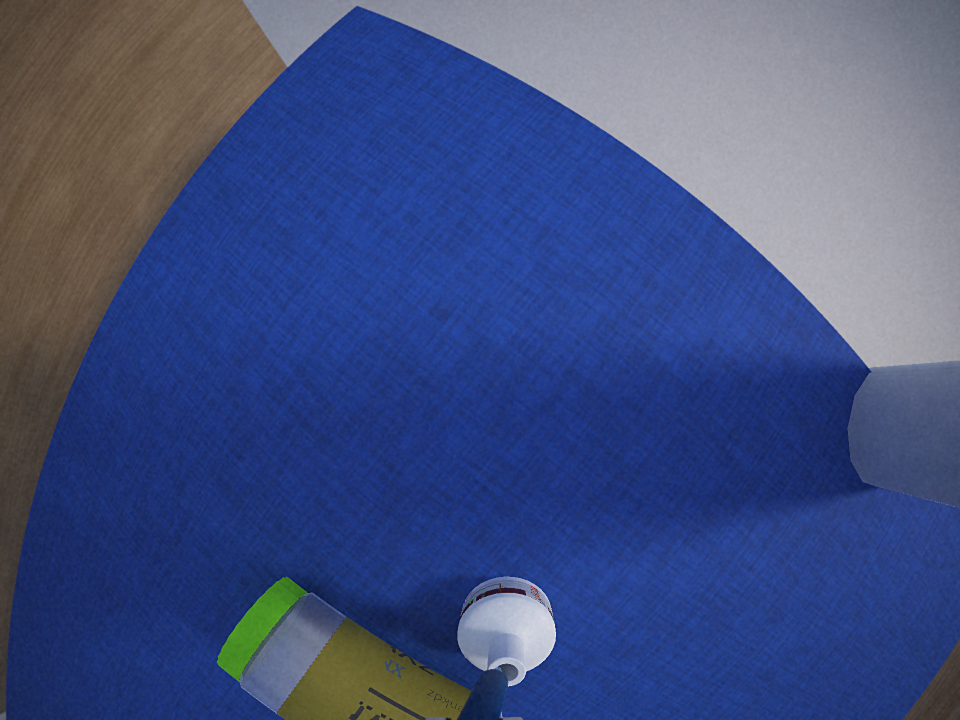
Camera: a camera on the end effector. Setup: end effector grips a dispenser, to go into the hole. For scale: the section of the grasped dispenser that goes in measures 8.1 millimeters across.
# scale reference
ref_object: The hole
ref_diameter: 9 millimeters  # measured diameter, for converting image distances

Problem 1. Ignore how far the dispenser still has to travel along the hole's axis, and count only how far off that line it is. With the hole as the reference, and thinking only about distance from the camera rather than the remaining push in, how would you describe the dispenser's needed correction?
Further from the camera
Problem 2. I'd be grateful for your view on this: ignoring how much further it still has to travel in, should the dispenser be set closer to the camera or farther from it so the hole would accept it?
farther
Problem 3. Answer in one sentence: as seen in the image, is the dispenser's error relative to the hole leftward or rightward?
Its error is leftward.
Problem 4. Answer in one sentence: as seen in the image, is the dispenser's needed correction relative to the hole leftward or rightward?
Its needed correction is rightward.
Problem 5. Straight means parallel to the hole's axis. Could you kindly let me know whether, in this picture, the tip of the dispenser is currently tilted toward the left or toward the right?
The tip is tilted toward the right.
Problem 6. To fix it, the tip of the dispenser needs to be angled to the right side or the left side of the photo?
It needs to be angled to the left side.
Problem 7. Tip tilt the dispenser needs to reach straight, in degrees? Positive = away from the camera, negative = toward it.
-20°
